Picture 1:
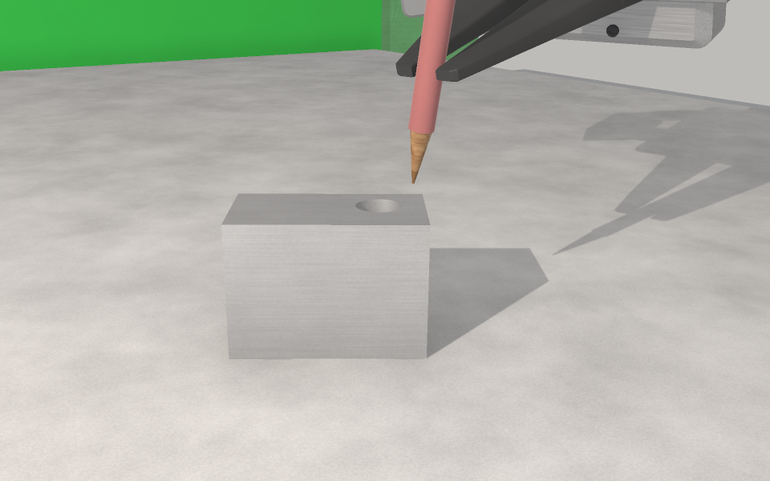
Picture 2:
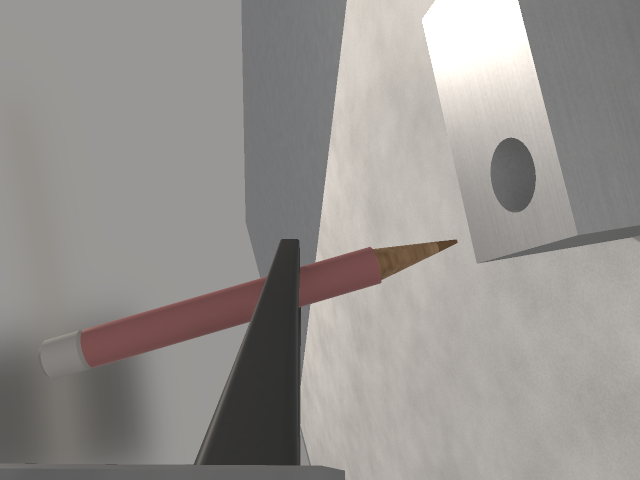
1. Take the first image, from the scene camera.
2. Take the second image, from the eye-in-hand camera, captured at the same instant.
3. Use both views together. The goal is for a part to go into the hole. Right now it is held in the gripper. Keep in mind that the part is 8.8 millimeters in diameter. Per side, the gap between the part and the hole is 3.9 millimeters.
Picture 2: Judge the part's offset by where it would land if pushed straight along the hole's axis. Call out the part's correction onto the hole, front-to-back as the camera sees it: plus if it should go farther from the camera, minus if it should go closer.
-8 mm
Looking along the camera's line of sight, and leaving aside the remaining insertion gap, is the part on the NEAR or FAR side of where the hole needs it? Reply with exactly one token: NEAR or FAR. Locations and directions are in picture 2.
FAR
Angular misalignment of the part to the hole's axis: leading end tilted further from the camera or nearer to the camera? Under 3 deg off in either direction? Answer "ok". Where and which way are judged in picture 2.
nearer
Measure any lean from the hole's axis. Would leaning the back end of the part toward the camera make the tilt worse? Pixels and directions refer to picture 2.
No
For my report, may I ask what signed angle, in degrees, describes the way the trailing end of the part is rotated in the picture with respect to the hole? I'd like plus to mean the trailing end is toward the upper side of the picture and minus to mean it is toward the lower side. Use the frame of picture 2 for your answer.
-8°
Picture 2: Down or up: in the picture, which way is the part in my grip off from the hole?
down
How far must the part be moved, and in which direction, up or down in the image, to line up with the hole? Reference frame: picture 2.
13 mm up
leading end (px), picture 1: [413, 183]
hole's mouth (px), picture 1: [378, 205]
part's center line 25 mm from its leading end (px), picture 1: [423, 114]
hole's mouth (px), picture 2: [511, 175]
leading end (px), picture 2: [456, 241]
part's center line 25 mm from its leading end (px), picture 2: [355, 270]
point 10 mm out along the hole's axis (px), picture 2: [471, 180]
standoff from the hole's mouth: 11 mm
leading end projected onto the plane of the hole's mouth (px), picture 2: [498, 234]
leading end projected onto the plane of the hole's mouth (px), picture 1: [412, 213]
